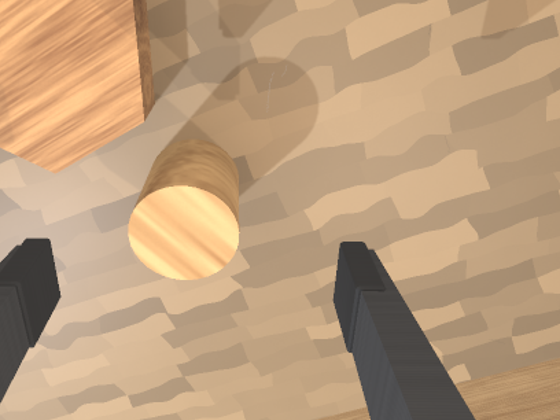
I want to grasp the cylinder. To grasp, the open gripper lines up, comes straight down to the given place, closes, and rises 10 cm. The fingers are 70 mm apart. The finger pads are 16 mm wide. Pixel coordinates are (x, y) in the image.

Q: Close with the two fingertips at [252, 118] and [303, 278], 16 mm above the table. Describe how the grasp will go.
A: The fingers miss it, and close on air.
